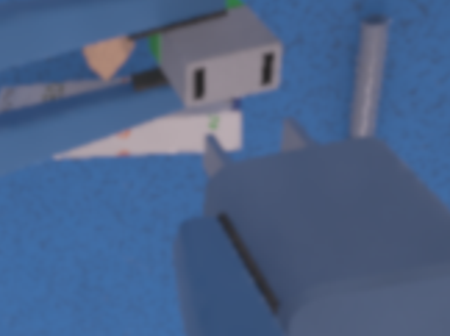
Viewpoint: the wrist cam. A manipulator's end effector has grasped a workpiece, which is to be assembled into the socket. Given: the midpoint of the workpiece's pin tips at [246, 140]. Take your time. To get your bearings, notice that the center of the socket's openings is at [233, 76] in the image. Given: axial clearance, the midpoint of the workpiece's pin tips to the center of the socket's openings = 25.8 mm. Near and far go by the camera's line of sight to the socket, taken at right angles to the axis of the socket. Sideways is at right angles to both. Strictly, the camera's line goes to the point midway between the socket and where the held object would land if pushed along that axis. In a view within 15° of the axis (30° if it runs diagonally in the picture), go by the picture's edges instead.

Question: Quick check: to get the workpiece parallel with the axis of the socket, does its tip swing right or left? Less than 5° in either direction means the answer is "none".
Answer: none
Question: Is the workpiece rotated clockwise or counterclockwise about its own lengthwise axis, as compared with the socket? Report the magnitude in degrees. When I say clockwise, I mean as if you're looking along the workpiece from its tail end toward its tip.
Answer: 0°
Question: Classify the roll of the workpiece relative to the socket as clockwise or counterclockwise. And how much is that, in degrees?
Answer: 0°
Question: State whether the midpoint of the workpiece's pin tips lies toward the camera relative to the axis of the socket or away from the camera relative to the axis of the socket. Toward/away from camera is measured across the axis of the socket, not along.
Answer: Toward
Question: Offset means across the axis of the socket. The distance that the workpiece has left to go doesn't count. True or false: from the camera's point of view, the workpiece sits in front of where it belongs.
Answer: True
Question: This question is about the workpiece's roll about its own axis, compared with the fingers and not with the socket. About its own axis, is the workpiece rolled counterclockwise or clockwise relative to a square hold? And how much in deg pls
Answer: Counterclockwise, 13°
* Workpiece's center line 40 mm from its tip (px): [357, 296]
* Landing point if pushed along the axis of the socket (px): [197, 72]
